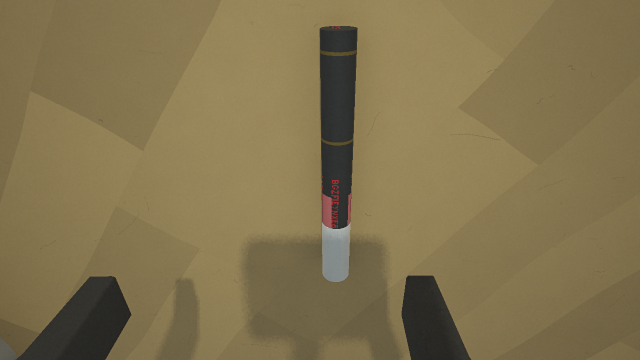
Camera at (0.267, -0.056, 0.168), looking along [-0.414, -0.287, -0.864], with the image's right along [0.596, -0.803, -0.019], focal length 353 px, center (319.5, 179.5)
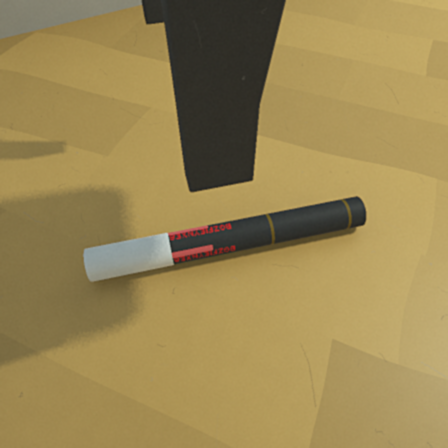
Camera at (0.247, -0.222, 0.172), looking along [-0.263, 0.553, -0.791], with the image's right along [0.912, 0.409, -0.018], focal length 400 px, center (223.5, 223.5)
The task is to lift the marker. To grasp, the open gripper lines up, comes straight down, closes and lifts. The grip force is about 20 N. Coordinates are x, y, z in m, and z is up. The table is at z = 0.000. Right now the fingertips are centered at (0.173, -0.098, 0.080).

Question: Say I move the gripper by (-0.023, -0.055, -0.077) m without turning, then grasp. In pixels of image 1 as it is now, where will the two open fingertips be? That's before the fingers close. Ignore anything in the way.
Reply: (256, 256) and (419, 256)

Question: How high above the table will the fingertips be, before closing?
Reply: 0.003 m

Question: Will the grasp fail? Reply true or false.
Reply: false

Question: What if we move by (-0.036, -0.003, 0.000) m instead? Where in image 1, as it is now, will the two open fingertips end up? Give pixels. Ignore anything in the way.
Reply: (99, 348) and (347, 349)

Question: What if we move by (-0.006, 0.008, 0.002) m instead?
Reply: (94, 301) and (378, 301)

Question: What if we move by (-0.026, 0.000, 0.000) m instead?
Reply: (99, 333) and (356, 334)

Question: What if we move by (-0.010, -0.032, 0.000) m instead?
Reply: (191, 344) and (446, 344)
